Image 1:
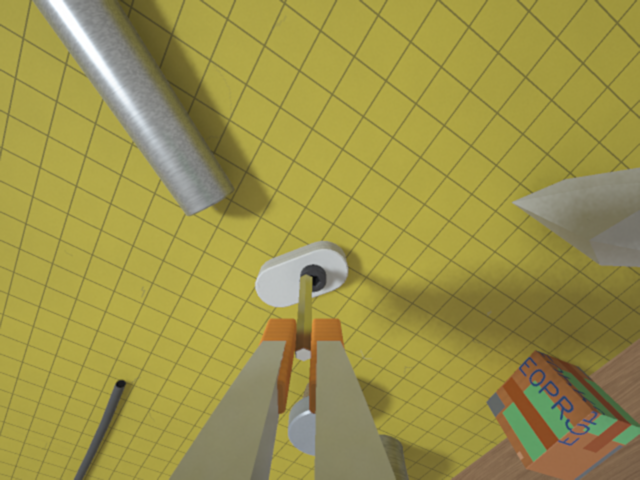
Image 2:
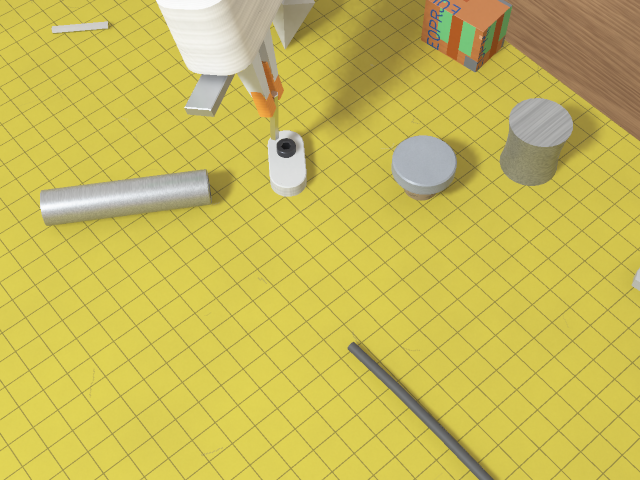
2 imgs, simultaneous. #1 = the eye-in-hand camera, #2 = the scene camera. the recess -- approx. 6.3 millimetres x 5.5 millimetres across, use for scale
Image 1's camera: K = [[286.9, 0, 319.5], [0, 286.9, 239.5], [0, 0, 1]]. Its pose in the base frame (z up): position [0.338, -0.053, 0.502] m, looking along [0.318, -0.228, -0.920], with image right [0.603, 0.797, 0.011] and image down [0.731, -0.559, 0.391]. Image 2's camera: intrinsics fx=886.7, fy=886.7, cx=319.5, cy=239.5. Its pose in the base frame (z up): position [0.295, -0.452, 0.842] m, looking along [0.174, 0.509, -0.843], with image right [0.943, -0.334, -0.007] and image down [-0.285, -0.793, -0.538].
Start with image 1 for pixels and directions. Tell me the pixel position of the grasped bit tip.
(306, 279)

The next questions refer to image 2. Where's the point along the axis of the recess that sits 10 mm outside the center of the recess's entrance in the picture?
(285, 135)

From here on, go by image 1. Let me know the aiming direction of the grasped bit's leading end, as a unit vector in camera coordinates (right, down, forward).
[-0.03, -0.42, 0.91]

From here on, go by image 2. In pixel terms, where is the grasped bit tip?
(274, 137)

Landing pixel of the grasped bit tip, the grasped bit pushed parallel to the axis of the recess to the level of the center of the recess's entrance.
(275, 146)

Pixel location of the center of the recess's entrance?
(286, 145)

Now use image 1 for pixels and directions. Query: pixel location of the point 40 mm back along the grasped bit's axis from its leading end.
(303, 350)

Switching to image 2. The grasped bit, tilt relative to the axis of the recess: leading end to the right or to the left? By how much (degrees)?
left, 2 deg

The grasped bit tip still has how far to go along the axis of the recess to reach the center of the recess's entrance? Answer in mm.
9.4 mm

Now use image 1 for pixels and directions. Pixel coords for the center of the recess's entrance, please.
(313, 281)

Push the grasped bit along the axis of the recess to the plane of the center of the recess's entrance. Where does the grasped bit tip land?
(306, 269)

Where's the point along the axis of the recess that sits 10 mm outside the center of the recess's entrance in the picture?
(312, 293)

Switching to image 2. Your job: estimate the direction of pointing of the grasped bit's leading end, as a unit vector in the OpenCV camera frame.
[-0.03, 0.54, 0.84]

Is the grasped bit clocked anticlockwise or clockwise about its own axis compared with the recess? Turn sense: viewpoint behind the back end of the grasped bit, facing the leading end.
clockwise
